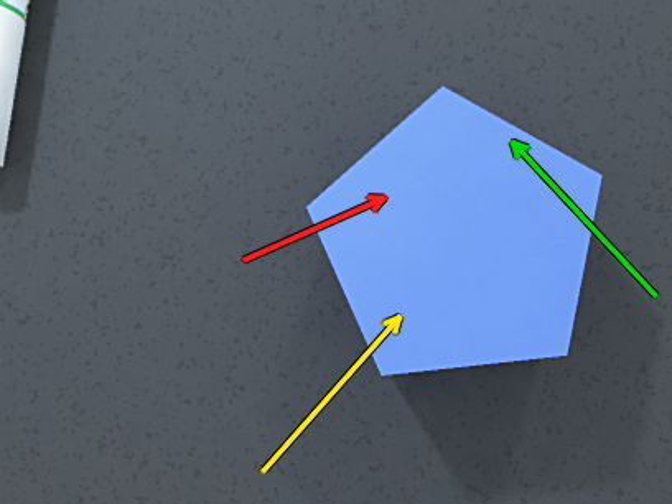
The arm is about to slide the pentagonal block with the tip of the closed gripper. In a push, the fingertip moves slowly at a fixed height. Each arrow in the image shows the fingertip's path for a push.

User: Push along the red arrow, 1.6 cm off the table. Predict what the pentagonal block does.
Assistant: It slides, and turns clockwise by about 25° (seen from above).
